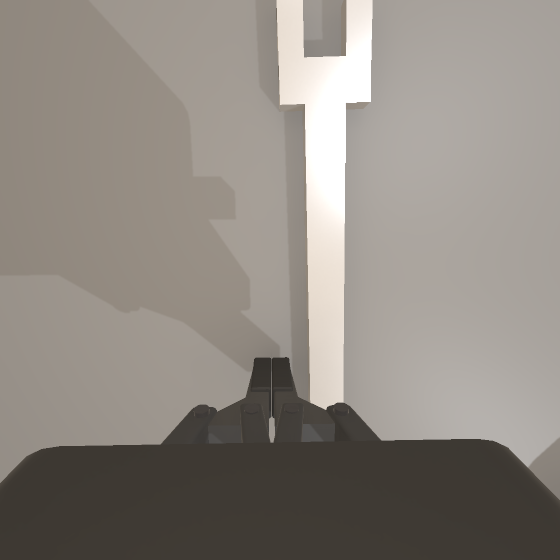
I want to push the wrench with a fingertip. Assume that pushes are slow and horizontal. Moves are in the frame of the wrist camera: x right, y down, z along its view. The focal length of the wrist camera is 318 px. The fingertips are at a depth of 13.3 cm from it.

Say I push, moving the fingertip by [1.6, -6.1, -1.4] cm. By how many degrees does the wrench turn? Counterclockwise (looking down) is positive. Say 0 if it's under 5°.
0

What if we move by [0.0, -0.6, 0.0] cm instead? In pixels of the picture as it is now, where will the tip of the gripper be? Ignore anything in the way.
[271, 355]
